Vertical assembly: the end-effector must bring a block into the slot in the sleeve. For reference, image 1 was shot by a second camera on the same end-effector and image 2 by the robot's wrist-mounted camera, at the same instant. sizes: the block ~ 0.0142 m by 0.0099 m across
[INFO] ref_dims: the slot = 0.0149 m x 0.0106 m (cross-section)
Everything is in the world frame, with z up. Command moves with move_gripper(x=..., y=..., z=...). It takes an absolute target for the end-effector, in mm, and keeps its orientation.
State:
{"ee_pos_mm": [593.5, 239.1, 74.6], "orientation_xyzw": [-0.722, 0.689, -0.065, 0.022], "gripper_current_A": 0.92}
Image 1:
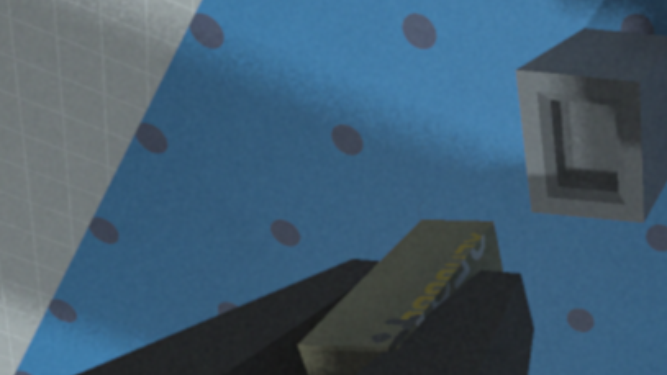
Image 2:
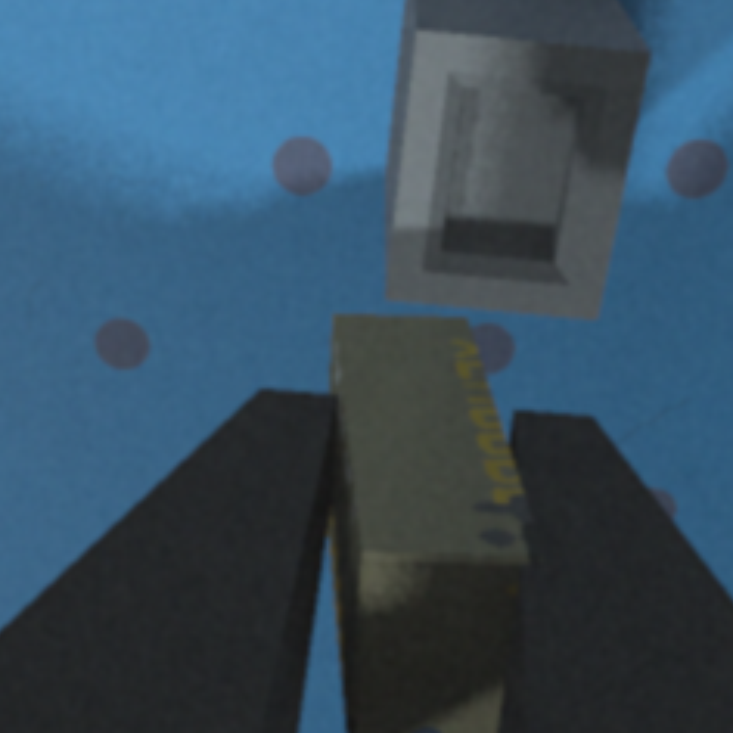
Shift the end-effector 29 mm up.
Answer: move_gripper(x=593.5, y=239.1, z=103.6)
